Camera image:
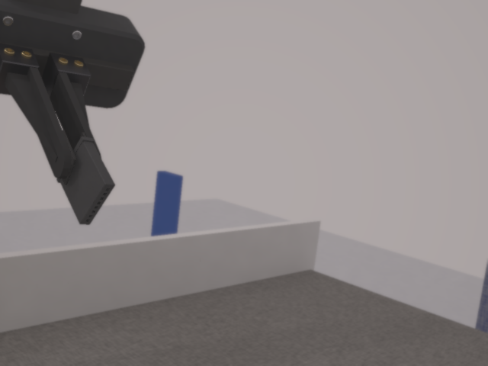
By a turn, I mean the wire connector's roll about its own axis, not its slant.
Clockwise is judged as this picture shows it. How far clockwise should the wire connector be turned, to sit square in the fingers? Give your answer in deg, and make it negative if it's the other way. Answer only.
-8
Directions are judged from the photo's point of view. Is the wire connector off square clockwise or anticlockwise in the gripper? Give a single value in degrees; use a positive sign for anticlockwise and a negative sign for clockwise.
-8
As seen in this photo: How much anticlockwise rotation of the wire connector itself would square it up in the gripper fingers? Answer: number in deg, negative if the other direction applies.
8
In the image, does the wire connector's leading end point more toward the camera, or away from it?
toward
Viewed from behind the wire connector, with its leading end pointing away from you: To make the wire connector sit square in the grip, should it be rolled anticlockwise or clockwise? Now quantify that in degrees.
clockwise, 8 deg
